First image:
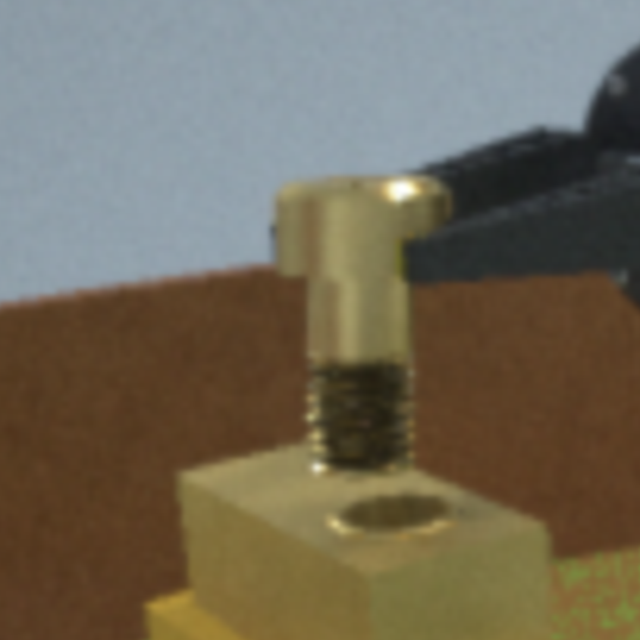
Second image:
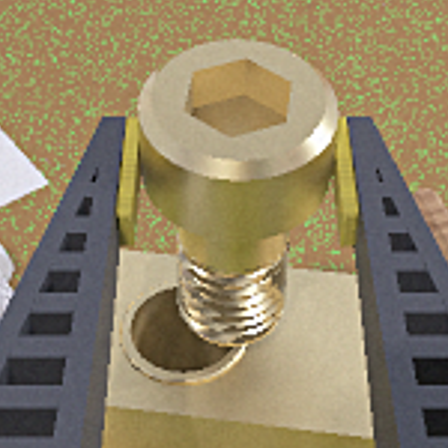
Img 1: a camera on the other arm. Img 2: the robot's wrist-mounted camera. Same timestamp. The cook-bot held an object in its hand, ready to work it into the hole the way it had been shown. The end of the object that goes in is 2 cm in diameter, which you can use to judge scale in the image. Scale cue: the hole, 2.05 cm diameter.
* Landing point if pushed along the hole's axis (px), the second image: x=231, y=327
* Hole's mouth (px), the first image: x=395, y=511
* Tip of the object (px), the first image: x=363, y=466
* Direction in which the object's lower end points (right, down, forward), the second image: [-0.02, 0.73, 0.68]
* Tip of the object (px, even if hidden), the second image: x=231, y=303
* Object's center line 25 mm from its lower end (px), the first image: x=361, y=333
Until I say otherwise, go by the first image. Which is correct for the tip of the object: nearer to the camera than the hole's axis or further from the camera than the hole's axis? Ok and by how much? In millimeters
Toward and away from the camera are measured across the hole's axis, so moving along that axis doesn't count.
7.0 mm further
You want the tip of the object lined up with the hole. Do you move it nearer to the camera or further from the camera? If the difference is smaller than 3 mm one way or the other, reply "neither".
Nearer
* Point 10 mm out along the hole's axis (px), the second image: x=183, y=292
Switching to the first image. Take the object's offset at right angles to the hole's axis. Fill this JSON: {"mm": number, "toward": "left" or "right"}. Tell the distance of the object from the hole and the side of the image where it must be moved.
{"mm": 5.5, "toward": "right"}
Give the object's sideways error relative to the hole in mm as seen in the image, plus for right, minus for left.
-5.5 mm
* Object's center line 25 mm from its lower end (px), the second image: x=234, y=215
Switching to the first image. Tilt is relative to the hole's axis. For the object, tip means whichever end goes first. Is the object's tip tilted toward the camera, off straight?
Yes.
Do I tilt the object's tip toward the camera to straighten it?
No.
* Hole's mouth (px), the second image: x=184, y=327
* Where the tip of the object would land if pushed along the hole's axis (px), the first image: x=365, y=502
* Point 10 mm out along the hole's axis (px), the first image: x=392, y=459
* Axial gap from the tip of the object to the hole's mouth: 6.9 mm
